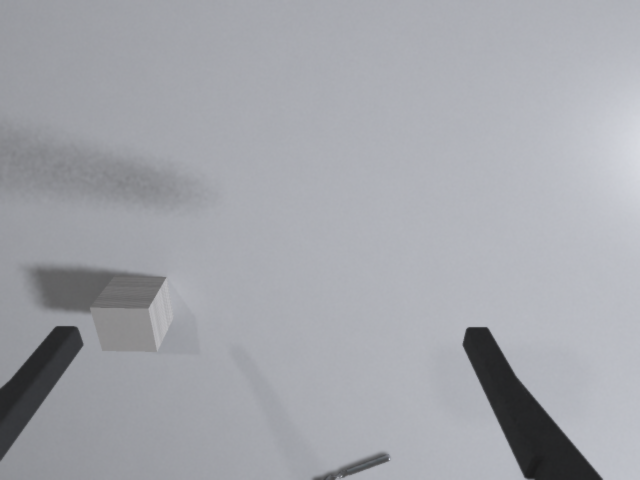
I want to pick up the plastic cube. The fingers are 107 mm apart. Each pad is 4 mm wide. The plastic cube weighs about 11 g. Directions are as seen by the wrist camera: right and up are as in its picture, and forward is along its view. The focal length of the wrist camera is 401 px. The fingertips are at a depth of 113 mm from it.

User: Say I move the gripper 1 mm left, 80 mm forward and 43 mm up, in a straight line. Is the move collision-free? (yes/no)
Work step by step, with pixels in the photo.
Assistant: Path of the gripper's tip: [274, 335] to [290, 206]
Height above the table: 65 mm to -26 mm
After 65 mm, a finger hits the table at [425, 238].
Answer: no
